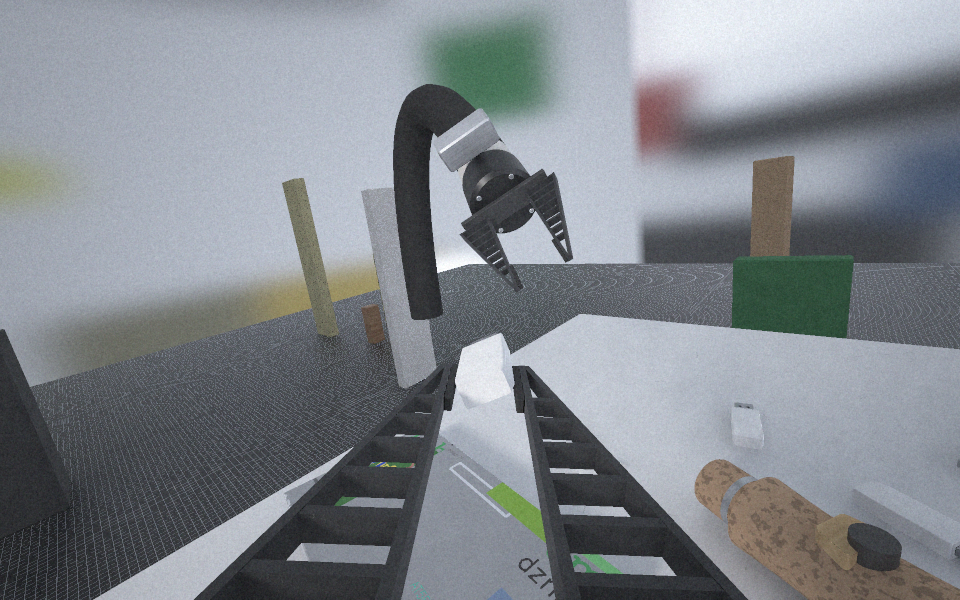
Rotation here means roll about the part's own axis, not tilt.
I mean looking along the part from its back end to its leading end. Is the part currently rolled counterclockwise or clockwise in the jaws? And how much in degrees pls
counterclockwise, 25 degrees

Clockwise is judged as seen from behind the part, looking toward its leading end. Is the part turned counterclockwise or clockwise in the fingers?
counterclockwise

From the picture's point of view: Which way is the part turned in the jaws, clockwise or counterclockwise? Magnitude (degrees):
counterclockwise, 25 degrees
